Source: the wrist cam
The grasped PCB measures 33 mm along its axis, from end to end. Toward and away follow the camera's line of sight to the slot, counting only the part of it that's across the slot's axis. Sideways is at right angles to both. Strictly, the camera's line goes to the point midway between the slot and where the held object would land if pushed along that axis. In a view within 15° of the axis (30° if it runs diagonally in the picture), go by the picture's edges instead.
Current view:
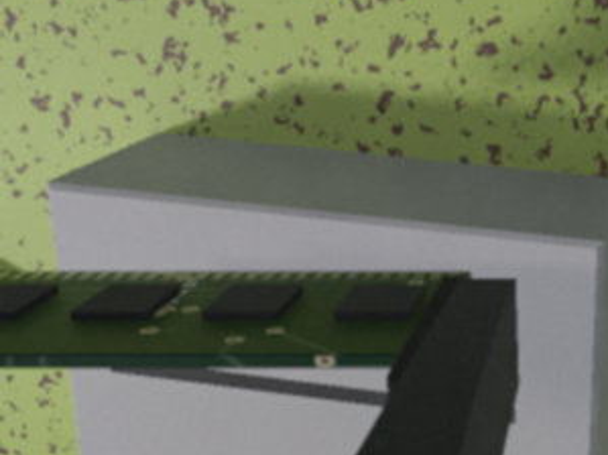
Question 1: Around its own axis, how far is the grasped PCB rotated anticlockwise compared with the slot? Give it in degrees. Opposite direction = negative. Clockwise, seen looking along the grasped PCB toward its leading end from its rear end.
3

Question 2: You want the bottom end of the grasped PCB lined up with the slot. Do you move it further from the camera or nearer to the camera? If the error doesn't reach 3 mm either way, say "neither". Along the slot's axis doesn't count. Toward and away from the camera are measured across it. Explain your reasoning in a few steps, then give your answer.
Leading end at (227, 277), slot at (308, 389)
Gap along the axis ≈ 18.6 mm
Pushed straight in, it lands at (292, 232)
Its miss has a component of 92.5 px nearer to the camera
Scale that way ≈ 6.27 px/mm
Offset = 92.5 / 6.27 = 14.8 mm
So: further

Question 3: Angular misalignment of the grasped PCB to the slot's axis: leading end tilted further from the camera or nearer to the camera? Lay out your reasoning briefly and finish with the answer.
Leading end at (227, 277)
30 mm back along its center line: (140, 352)
If it were straight, that would be at (91, 372)
The difference has a component of 45.4 px nearer to the camera
At about 8.04 px/mm, that's 45.4 / 8.04 = 5.6 mm
Its rear end leans asin(5.6 / 30) = 11° that way, so its leading end points further from the camera
So: further

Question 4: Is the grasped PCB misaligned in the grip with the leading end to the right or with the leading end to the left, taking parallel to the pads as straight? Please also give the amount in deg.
0 degrees
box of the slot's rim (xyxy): [110, 356, 514, 424]
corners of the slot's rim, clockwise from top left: (110, 356), (514, 408), (513, 424), (112, 372)
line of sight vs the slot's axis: 34 degrees
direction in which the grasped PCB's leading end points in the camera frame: [0.00, -0.30, 0.95]
